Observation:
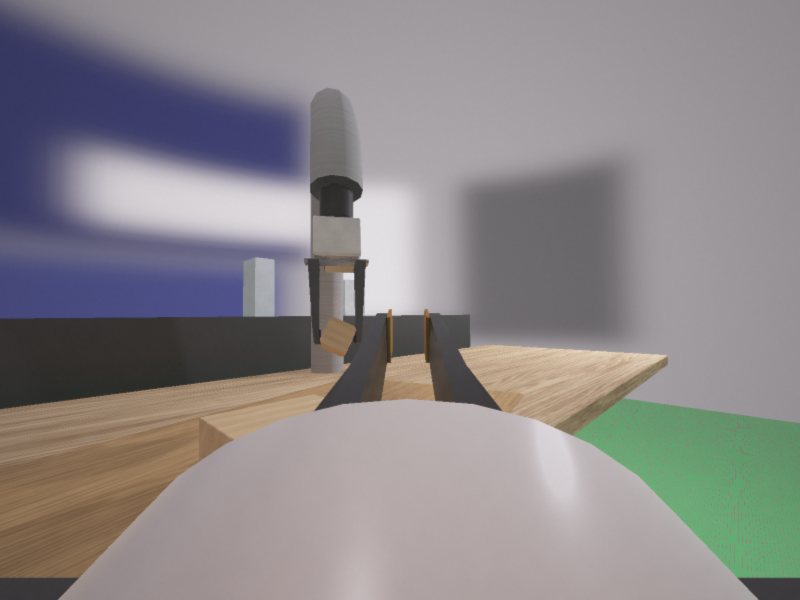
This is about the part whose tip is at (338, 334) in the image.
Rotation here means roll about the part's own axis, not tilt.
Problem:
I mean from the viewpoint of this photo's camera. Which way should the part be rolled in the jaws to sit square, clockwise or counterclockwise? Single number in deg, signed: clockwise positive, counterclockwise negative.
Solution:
-26

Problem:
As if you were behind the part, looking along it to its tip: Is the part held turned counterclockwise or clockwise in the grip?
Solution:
Counterclockwise

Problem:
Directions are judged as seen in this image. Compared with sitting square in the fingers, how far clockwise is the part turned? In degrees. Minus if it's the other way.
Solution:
26

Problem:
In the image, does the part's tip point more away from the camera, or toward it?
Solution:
Toward
